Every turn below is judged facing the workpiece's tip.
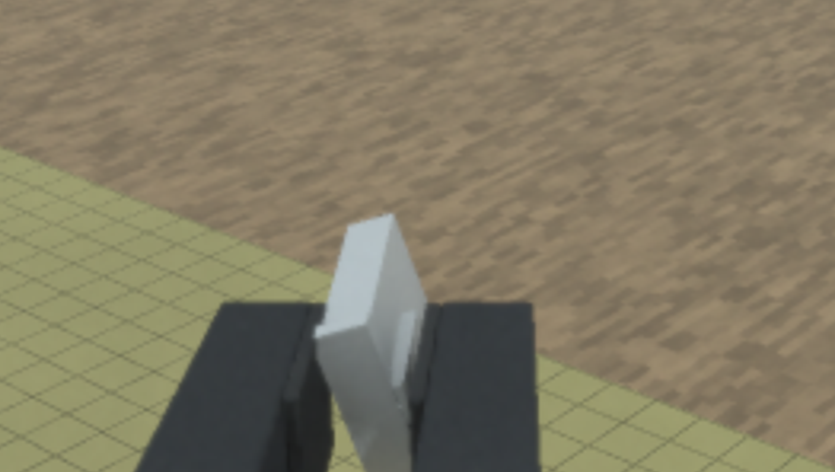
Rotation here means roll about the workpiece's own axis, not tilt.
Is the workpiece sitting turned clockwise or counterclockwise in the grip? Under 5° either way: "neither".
Clockwise
